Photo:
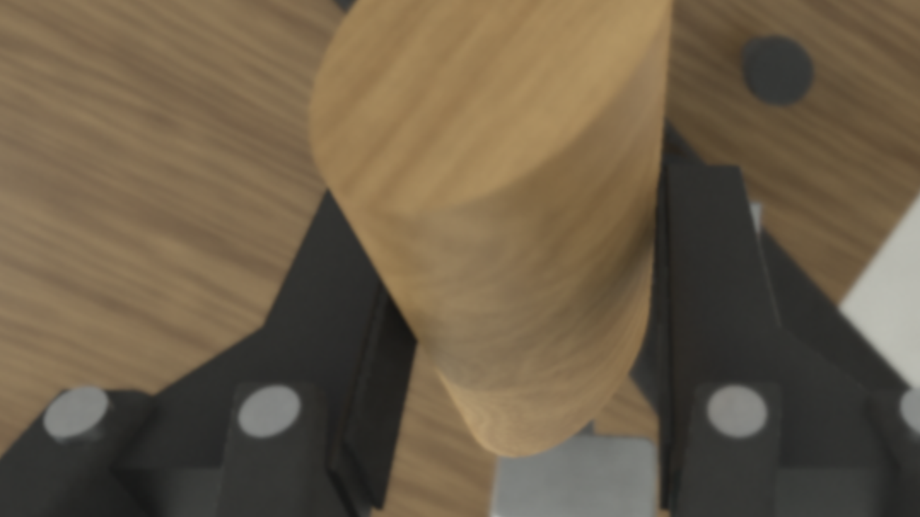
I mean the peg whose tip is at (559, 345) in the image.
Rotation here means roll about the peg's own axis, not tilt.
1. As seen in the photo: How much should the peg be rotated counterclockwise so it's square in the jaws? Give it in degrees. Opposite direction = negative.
32

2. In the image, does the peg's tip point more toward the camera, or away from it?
away
